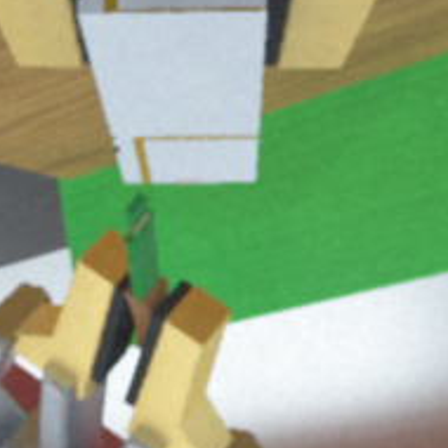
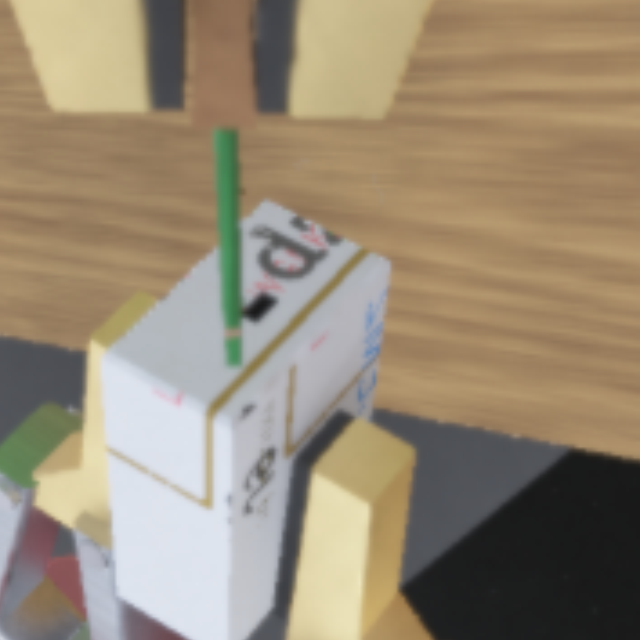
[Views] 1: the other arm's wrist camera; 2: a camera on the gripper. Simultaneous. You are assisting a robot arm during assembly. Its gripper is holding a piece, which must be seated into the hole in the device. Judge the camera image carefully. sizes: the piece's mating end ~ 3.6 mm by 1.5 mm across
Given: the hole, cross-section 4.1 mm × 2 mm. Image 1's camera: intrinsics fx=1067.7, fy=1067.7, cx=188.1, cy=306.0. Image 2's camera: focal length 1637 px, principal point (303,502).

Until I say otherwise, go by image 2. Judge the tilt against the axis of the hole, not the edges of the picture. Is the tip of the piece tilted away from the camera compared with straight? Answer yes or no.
yes
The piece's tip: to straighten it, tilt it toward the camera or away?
Toward, by 5.8°.
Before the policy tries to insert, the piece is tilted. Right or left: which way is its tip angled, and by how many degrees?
Right, 2.0 degrees
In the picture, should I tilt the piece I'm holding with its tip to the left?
Yes
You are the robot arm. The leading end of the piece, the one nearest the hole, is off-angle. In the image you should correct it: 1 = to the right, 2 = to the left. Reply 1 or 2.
2
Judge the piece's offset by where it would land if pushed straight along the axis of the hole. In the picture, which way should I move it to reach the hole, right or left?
right
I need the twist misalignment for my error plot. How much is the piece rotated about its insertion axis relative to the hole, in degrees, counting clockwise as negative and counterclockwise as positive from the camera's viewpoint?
35.2°
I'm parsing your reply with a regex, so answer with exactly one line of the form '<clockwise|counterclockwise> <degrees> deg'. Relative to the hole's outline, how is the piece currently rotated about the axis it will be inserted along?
counterclockwise 35.2 deg
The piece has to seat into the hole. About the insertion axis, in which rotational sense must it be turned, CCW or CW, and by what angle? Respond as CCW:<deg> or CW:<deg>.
CW:35.2
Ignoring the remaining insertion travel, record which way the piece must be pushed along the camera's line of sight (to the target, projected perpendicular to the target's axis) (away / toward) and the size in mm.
Away, 15.3 mm
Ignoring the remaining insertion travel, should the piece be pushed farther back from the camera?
Yes.
